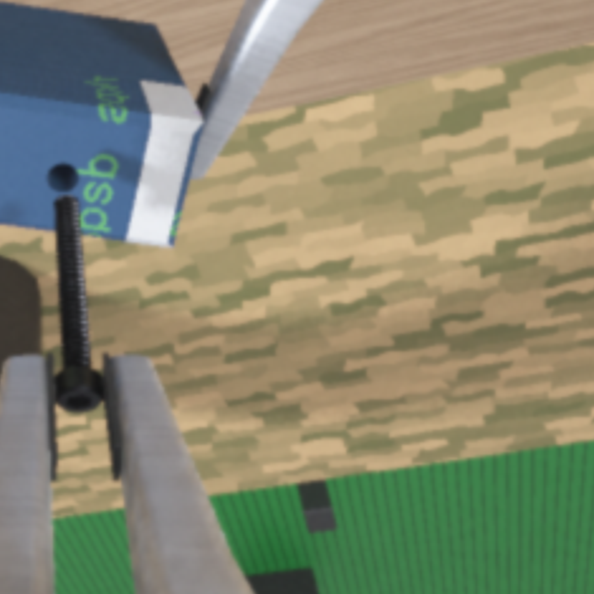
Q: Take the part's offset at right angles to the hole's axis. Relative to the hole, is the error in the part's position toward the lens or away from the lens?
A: Toward the lens
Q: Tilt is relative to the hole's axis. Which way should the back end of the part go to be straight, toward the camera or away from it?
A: Toward the camera, by 21.3°.
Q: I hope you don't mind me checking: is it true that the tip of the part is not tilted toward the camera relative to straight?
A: No
